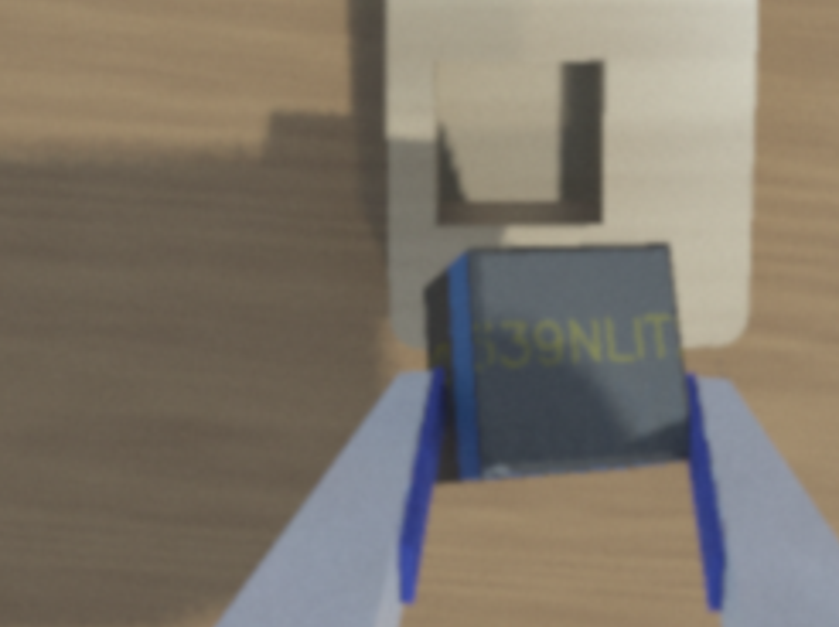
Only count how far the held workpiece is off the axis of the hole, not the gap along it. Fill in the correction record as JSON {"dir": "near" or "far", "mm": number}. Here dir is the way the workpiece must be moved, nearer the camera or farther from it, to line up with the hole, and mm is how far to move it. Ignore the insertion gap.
{"dir": "near", "mm": 18.1}

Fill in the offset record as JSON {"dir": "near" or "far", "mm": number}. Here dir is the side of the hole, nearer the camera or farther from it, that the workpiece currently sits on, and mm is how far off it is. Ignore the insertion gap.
{"dir": "far", "mm": 18.1}

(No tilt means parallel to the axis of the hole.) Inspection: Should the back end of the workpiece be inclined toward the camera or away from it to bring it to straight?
The back end should be inclined 29° away from the camera.

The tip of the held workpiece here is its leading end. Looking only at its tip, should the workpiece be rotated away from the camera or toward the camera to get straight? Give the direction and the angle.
Toward the camera, 29°

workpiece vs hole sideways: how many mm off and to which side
2.5 mm, left

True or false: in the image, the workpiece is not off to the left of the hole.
False

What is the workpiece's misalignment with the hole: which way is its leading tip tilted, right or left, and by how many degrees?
Left, 16 degrees
